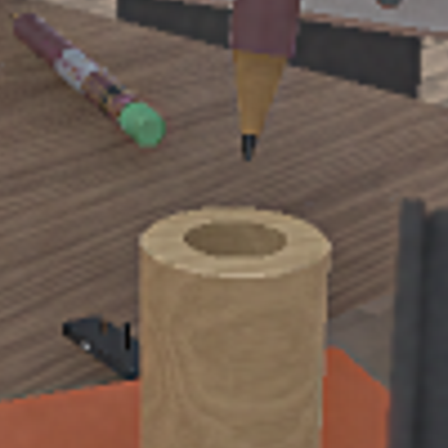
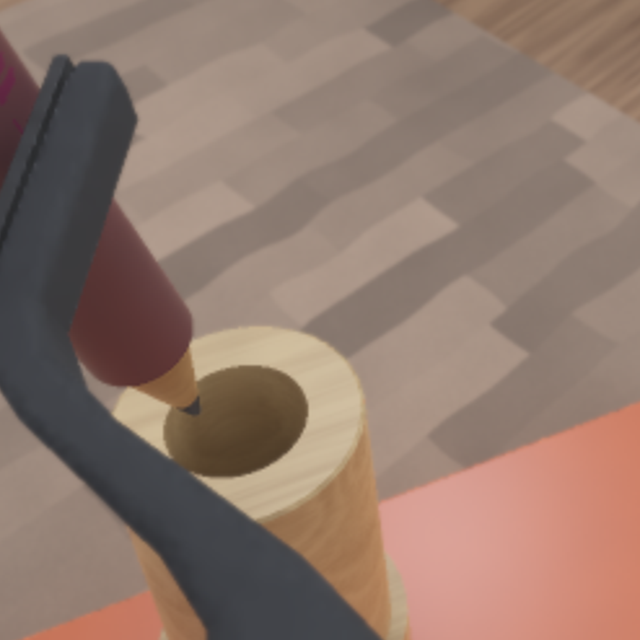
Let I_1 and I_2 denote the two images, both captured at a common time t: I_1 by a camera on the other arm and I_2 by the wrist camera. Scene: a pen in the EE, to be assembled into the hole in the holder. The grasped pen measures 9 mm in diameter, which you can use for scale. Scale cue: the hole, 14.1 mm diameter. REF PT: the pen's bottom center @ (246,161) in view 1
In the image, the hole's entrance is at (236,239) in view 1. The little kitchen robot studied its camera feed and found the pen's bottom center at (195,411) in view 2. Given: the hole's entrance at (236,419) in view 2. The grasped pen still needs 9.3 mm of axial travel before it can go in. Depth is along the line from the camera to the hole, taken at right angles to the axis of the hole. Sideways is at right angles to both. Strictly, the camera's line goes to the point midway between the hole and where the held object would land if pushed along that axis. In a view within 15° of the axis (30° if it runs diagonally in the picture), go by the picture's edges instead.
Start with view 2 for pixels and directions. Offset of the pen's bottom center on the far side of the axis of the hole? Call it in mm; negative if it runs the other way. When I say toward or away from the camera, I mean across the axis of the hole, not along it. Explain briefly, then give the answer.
View 2: bottom at (195,411), hole at (236,419)
View 1: bottom at (246,161), hole at (236,239)
Let g be the gap along the axis, d the offset away from view 2's camera, and s the offset to the right in view 2
s ≈ -3.4 mm
In view 2 it looks 1.7 mm out along the axis: 0.63 g + 0.78 d + 0.02 s = 1.7
In view 1 it looks 10.8 mm out along the axis: 0.93 g - 0.34 d - 0.13 s = 10.8
Solving: g = 9.2 mm, d = -5.2 mm
Answer: -5.2

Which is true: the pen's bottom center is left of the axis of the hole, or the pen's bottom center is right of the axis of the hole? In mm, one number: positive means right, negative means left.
-3.4

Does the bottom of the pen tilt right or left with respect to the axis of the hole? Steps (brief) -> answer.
Bottom at (195,411)
20 mm back along its center line: (116,309)
If it were straight, that would be at (155,263)
The difference has a component of 48.1 px left
At about 13.47 px/mm, that's 48.1 / 13.47 = 3.6 mm
Its back end leans asin(3.6 / 20) = 10° that way, so its bottom points right
Answer: right

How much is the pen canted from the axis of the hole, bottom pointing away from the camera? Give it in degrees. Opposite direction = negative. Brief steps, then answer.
If it were straight, the pen would be seen about 40° from end-on
It's seen about 31° from end-on
Its back end leans 40 - 31 = 9° closer to the camera, so its bottom points farther from the camera
Answer: 9
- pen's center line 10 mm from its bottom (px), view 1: (256,89)
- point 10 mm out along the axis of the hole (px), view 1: (237,170)
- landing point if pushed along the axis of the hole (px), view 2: (211,470)
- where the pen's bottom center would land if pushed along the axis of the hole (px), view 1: (245,224)
